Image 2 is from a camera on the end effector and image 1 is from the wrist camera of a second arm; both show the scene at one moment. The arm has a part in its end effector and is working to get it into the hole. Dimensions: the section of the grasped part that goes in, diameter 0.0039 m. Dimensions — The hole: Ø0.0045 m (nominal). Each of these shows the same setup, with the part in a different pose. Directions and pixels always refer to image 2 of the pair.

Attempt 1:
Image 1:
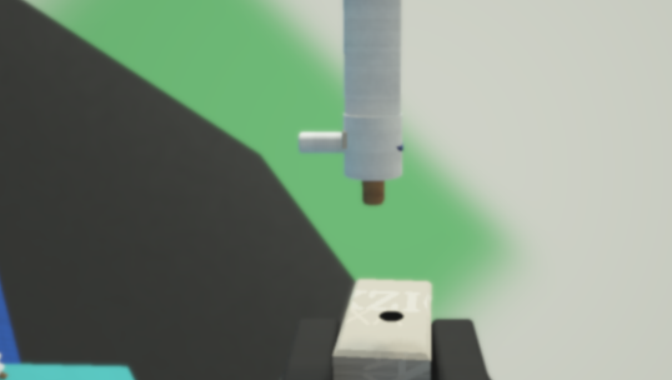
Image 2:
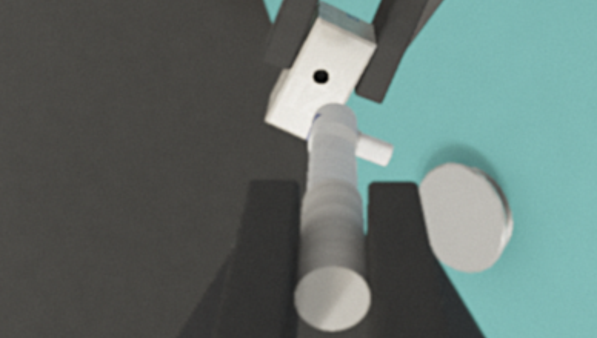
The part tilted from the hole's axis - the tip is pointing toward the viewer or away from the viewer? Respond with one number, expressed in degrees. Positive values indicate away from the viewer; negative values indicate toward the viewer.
0
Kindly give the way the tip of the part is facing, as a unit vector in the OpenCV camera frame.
[-0.01, -0.28, 0.96]

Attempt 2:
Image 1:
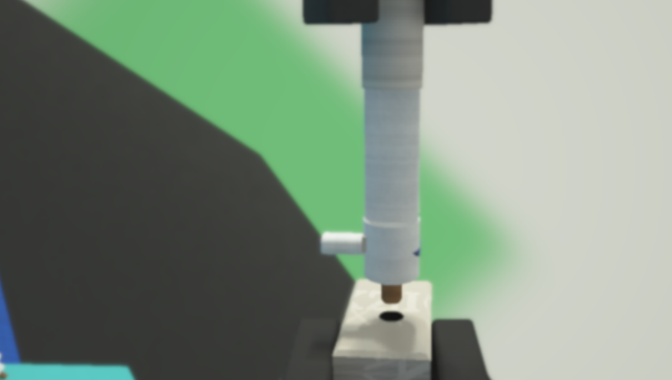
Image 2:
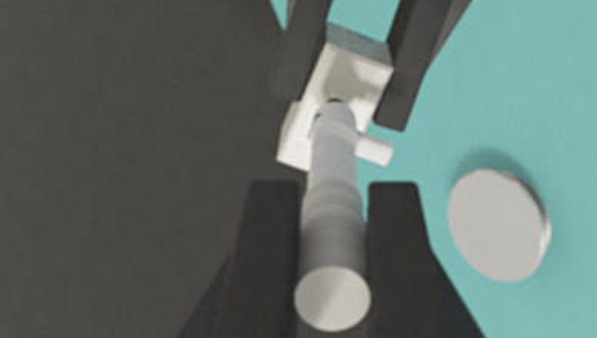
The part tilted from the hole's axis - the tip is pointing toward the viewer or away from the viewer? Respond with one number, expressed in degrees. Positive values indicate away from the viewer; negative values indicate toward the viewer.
0
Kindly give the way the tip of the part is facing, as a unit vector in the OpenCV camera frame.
[-0.01, -0.28, 0.96]

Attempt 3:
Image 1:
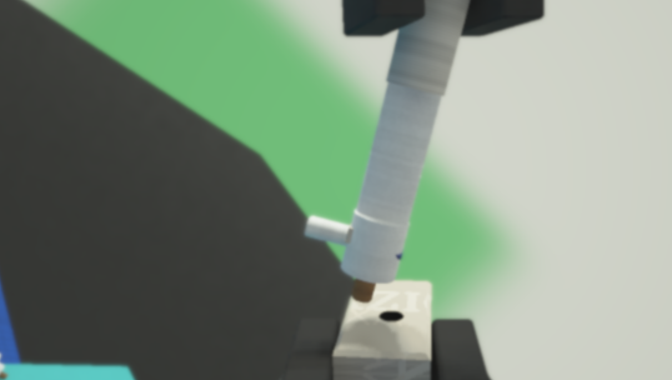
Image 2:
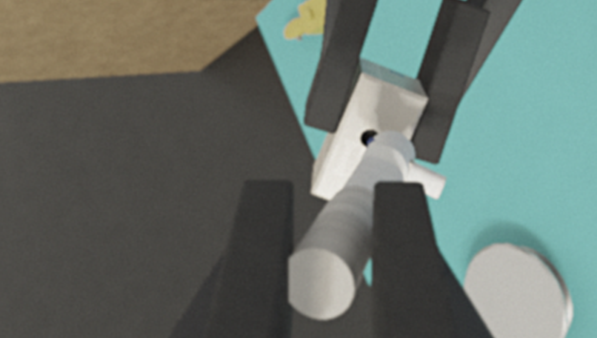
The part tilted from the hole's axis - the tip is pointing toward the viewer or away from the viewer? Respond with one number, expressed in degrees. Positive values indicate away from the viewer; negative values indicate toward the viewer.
4
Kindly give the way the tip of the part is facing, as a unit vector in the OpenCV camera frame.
[0.24, -0.13, 0.96]

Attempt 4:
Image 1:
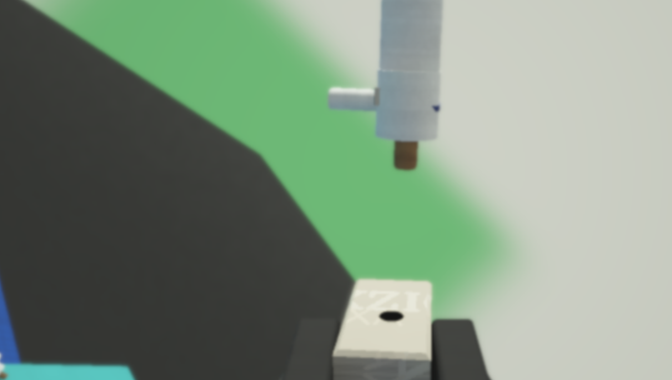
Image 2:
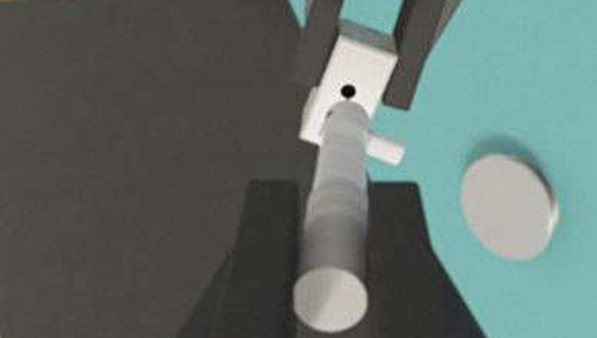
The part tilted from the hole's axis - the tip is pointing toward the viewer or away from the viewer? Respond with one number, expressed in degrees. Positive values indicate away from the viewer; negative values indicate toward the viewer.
0
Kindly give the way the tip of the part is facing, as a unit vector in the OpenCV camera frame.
[0.04, -0.29, 0.96]

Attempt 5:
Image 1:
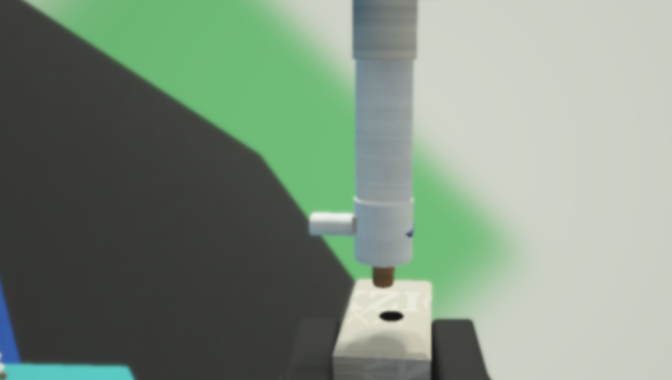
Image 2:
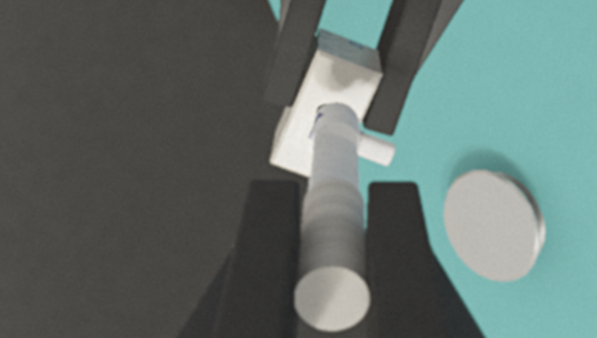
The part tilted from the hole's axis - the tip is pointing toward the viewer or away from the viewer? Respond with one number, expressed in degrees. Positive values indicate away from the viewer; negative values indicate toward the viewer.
0
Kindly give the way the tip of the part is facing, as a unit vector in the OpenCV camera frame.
[0.00, -0.28, 0.96]
